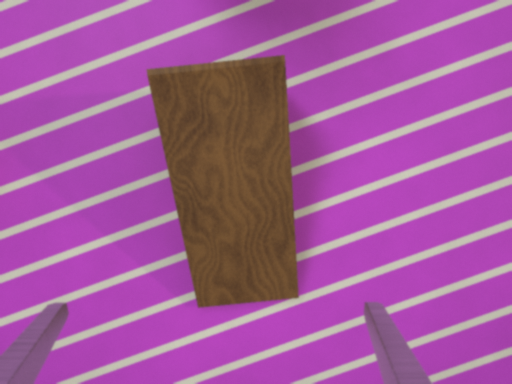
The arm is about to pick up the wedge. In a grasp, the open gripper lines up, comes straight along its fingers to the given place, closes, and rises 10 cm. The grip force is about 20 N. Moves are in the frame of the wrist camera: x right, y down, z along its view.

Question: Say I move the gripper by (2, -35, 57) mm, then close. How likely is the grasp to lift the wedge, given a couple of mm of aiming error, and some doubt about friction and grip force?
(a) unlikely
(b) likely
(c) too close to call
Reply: c

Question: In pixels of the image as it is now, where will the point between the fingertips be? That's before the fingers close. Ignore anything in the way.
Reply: (234, 171)

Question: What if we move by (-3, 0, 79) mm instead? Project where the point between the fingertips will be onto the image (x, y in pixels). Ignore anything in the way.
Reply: (225, 258)

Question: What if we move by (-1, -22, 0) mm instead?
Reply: (210, 214)

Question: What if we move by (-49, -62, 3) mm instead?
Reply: (13, 50)
